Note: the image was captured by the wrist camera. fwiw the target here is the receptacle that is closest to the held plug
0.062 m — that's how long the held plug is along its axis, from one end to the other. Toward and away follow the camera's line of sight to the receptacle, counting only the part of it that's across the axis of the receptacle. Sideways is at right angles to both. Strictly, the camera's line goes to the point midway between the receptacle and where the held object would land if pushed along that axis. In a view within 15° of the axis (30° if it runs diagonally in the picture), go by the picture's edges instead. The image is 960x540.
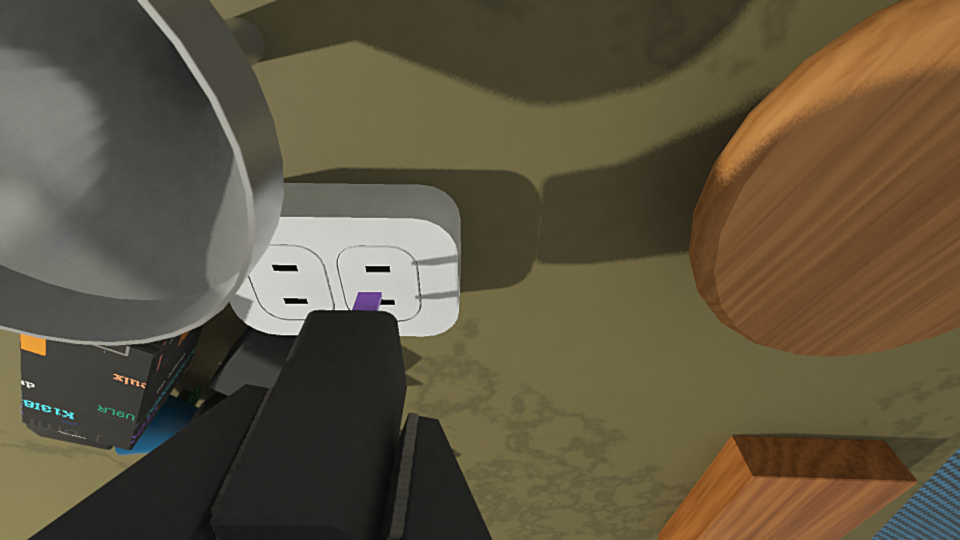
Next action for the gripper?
It's lined up and straight, so guide it straight in.

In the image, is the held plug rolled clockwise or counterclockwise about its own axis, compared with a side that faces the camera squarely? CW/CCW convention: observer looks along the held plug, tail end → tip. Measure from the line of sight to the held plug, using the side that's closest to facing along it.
Counterclockwise

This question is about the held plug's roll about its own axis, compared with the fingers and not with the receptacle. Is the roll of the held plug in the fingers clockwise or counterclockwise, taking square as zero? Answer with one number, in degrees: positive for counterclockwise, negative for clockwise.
+16.9

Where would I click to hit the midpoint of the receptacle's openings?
(380, 286)

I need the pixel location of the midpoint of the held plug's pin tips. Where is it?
(373, 310)

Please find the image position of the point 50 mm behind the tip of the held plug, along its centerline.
(320, 492)

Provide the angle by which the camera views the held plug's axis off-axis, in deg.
44.4°

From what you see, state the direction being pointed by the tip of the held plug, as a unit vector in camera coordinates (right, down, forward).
[0.00, -0.61, 0.79]

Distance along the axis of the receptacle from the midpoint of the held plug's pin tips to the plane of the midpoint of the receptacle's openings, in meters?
0.010 m

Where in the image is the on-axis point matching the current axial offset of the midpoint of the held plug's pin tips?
(373, 309)

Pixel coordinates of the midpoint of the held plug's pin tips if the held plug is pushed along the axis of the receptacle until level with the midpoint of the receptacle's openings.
(380, 286)
